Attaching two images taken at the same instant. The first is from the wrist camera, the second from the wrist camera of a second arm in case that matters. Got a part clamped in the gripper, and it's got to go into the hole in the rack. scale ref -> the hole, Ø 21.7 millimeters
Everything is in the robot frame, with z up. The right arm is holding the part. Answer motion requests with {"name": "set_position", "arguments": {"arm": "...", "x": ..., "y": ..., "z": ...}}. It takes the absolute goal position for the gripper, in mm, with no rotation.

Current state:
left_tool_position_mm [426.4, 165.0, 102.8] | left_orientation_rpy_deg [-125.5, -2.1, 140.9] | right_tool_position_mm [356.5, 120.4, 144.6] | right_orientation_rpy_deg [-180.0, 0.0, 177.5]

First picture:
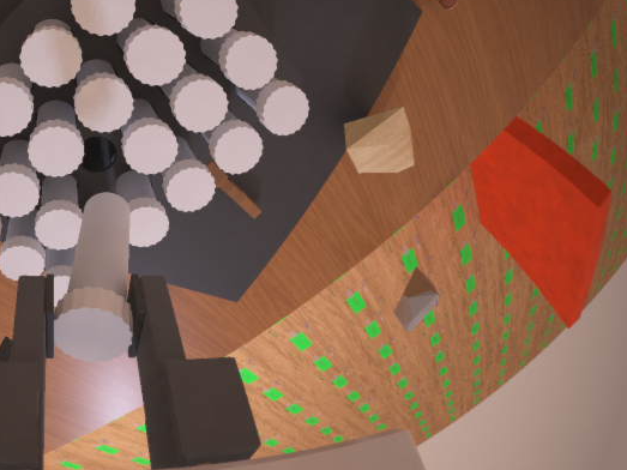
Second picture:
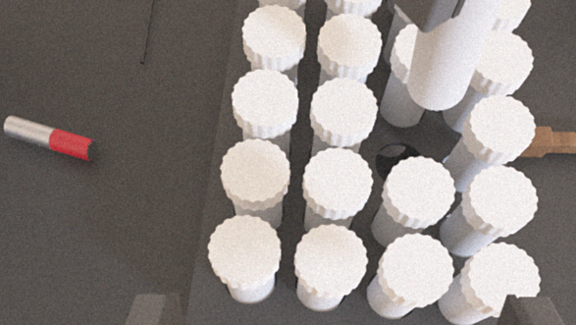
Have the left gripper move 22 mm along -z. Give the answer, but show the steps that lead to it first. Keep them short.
Now at [426.4, 165.0, 102.8]
Move by [0.0, 0.0, -22.0]
x: 426.4 + 0.0 = 426.4
y: 165.0 + 0.0 = 165.0
z: 102.8 - 22.0 = 80.8
Final answer: {"name": "set_position", "arguments": {"arm": "left", "x": 426.4, "y": 165.0, "z": 80.8}}
